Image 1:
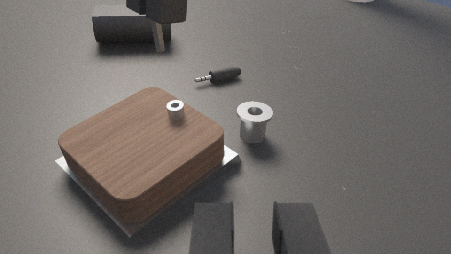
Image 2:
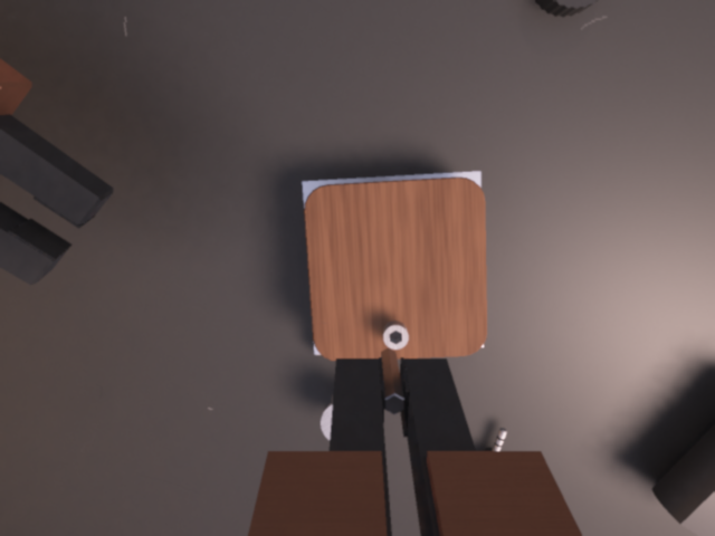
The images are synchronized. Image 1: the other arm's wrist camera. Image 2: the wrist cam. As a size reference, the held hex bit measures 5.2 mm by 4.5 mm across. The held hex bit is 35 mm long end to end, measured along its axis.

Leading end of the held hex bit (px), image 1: (160, 50)
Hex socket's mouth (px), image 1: (175, 105)
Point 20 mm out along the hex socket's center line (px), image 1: (170, 75)
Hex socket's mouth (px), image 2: (395, 337)
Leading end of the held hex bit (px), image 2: (388, 355)
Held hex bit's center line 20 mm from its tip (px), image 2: (391, 380)
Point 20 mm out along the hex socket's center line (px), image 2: (398, 354)
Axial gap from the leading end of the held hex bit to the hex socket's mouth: 39.9 mm
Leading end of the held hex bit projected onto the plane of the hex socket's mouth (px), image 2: (385, 321)
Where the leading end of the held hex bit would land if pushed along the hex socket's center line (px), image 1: (170, 113)
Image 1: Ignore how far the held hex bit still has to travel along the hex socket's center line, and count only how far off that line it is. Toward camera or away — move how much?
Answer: 6.8 mm away from the camera.
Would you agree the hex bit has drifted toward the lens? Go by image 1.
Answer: Yes
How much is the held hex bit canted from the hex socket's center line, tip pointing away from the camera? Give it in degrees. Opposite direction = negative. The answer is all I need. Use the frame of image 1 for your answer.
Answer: 0
